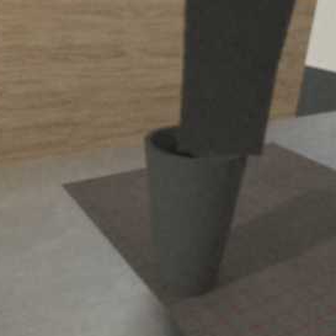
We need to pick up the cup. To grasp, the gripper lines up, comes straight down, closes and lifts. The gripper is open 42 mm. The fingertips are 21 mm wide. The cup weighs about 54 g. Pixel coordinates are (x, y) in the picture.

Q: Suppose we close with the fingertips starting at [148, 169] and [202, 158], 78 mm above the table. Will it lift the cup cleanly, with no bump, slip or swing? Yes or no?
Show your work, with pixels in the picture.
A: Way in: a finger hits the cup at [151, 137].
Answer: No
